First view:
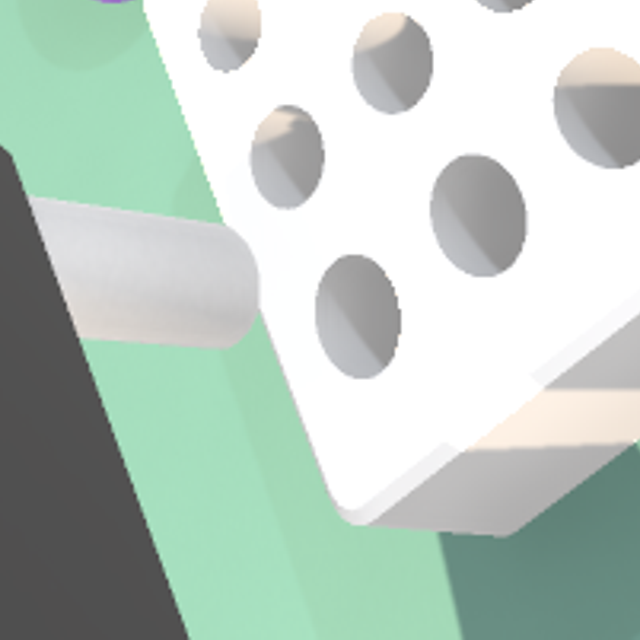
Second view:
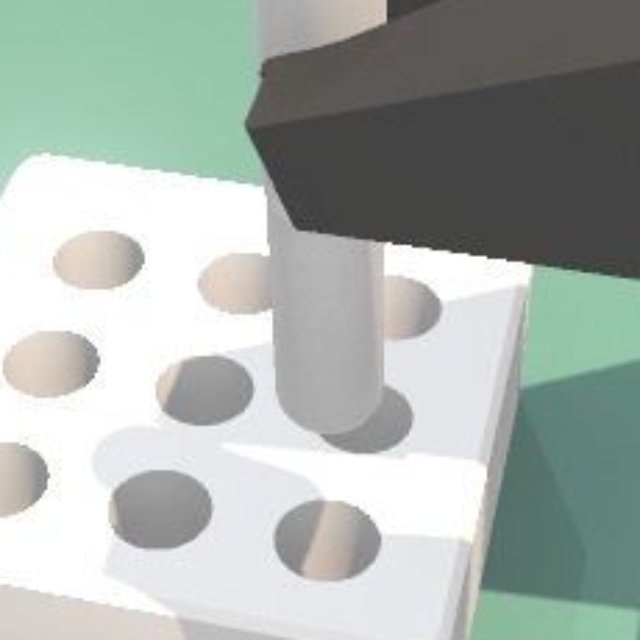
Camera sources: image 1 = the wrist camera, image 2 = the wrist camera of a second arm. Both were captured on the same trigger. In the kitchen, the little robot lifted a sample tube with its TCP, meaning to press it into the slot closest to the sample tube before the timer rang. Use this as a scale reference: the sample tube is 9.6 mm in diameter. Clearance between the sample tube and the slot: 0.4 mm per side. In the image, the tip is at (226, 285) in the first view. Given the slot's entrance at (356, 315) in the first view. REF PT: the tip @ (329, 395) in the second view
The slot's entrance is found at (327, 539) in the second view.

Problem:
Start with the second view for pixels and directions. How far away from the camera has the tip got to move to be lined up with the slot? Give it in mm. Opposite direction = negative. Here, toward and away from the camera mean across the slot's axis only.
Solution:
0.0

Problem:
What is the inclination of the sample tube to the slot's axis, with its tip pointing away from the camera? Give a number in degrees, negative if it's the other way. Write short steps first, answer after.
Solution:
Tip at (329, 395)
30 mm back along its center line: (324, 160)
If it were straight, that would be at (334, 133)
The difference has a component of 25.3 px closer to the camera
At about 7.91 px/mm, that's 25.3 / 7.91 = 3.2 mm
Its rear end leans asin(3.2 / 30) = 6° that way, so its tip points farther from the camera
Answer: 6

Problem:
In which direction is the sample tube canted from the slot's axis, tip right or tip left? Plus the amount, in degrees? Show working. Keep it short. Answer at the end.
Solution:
Tip at (329, 395)
30 mm back along its center line: (324, 160)
If it were straight, that would be at (334, 133)
The difference has a component of 9.7 px left
At about 12.66 px/mm, that's 9.7 / 12.66 = 0.8 mm
Its rear end leans asin(0.8 / 30) = 2° that way, so its tip points right
Answer: 2° right

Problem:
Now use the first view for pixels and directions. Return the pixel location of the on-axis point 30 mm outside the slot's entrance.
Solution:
(151, 269)

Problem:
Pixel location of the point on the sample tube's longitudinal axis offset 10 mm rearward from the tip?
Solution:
(144, 276)

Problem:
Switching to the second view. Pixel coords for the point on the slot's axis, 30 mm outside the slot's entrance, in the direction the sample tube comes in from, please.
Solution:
(331, 314)

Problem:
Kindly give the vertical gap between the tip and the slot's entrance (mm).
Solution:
19.9

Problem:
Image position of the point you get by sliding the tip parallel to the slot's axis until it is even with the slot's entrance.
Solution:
(327, 539)

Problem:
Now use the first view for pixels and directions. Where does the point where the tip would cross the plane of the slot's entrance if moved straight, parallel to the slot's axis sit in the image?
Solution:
(356, 314)
